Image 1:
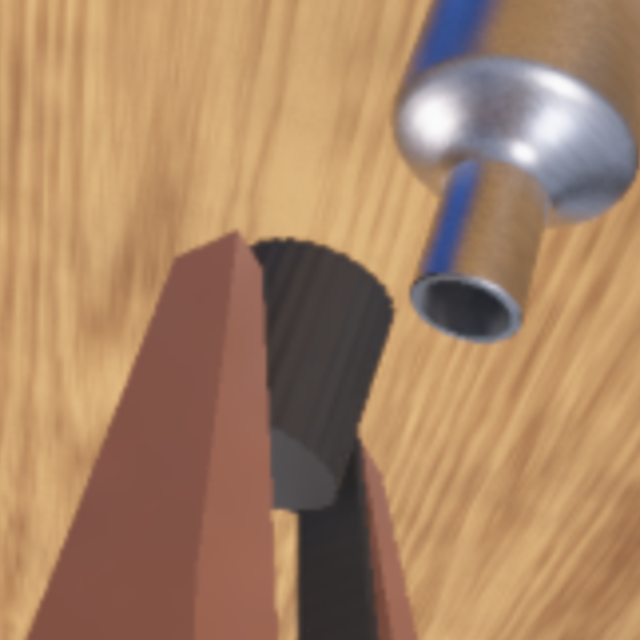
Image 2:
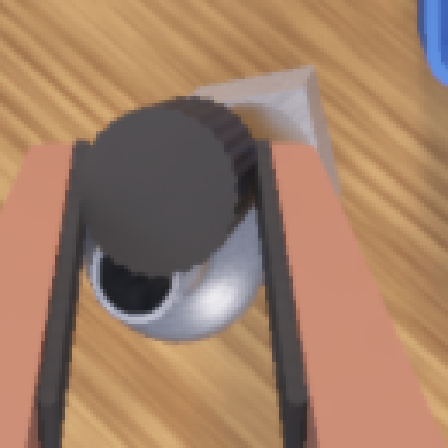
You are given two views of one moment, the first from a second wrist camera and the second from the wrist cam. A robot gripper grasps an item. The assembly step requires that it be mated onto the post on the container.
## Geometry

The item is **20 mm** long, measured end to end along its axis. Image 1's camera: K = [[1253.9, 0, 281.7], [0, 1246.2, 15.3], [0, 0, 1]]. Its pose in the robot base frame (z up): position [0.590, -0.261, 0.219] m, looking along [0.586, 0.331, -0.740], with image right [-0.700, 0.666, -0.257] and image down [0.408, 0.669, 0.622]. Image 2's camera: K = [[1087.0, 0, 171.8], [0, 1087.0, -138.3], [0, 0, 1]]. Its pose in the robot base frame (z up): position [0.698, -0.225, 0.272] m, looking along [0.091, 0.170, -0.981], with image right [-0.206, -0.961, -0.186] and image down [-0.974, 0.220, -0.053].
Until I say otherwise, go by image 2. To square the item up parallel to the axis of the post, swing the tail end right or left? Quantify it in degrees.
0°
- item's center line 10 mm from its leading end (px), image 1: [282, 374]
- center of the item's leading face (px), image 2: [191, 167]
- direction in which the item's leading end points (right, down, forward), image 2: [0.21, 0.15, 0.97]
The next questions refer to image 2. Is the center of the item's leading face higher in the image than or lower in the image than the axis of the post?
higher
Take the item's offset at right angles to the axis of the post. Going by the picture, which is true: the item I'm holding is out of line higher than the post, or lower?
higher
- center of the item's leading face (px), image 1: [314, 290]
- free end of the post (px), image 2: [135, 274]
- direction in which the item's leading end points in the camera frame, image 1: [0.33, -0.66, 0.68]
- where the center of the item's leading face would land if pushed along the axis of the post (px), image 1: [320, 274]
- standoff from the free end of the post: 2.1 mm
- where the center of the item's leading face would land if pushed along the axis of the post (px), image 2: [195, 165]
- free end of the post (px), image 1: [464, 310]
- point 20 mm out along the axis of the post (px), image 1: [413, 493]
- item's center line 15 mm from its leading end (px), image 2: [165, 185]
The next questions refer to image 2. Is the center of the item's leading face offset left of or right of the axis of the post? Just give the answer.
right
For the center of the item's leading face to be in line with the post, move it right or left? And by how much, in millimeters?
left, 7.5 mm
